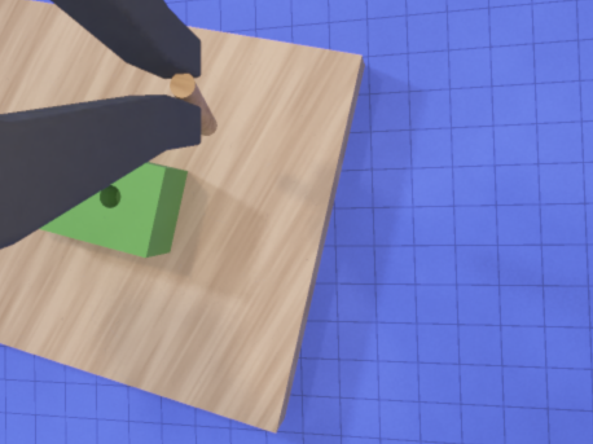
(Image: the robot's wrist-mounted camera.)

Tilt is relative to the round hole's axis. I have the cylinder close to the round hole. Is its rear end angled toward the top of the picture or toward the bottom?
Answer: Top
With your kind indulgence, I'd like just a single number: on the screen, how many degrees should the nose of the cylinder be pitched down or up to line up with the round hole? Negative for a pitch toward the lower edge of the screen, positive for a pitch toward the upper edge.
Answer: +8°
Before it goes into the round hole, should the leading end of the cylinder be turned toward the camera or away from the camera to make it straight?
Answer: toward
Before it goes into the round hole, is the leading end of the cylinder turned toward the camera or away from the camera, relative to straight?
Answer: away
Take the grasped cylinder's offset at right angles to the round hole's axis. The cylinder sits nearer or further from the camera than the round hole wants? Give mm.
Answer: Nearer, 31.5 mm.
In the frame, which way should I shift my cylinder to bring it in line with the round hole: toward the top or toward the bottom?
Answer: bottom
